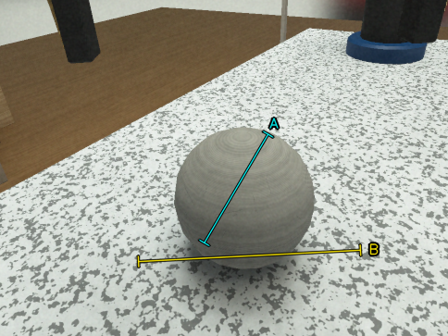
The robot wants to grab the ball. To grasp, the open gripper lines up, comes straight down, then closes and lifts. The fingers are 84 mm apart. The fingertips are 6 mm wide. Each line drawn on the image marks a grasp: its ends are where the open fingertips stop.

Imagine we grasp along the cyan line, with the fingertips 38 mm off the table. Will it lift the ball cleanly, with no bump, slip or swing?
Yes
